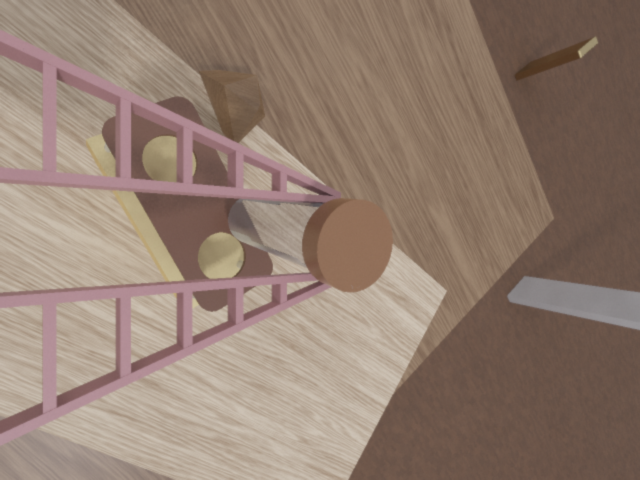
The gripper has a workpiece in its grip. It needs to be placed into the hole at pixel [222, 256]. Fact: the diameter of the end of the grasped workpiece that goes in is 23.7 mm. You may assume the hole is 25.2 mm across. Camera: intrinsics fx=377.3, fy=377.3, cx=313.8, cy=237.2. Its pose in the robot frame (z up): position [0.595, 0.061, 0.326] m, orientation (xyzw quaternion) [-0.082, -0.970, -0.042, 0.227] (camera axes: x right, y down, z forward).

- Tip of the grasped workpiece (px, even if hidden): [250, 219]
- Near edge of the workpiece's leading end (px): [229, 218]
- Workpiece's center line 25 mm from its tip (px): [271, 224]
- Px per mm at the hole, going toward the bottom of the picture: 1.9
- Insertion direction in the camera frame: [-0.52, 0.00, 0.85]
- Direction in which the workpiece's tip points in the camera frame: [-0.51, -0.13, 0.85]
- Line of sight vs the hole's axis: 18 degrees
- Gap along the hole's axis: 13.3 mm
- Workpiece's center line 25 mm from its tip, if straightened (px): [271, 217]
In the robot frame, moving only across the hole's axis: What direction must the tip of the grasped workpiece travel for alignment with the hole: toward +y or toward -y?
+y
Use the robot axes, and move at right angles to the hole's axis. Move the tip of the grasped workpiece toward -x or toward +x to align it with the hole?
+x
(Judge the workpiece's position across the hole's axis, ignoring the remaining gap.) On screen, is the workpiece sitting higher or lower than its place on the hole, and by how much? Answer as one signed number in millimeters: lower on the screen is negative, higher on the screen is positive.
+19.0 mm
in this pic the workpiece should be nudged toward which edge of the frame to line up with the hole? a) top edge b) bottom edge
b
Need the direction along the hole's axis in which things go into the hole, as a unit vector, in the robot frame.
[0.09, 0.03, -1.00]
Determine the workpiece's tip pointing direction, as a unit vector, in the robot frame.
[0.06, -0.10, -0.99]
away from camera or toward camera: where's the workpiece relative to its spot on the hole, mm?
away from camera, 9.8 mm
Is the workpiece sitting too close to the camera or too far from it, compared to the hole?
Too far
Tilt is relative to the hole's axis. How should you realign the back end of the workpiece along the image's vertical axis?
Tilt it up
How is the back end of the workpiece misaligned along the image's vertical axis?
Tilted down
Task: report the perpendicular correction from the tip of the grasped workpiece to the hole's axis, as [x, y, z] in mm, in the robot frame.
[13.1, 16.9, 1.7]
